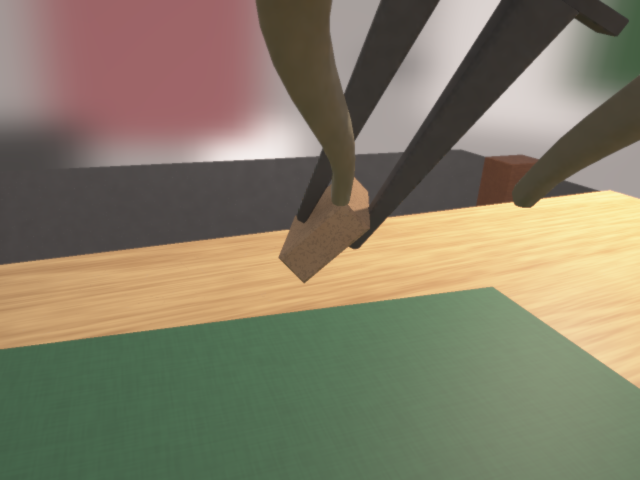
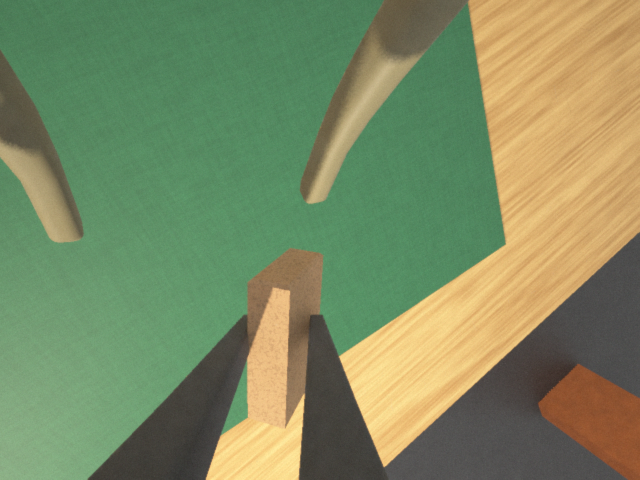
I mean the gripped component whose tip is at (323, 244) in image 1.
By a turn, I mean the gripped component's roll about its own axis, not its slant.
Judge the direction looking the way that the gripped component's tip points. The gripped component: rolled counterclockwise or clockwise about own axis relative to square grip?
counterclockwise
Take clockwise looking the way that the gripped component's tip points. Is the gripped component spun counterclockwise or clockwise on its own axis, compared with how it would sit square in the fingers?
counterclockwise
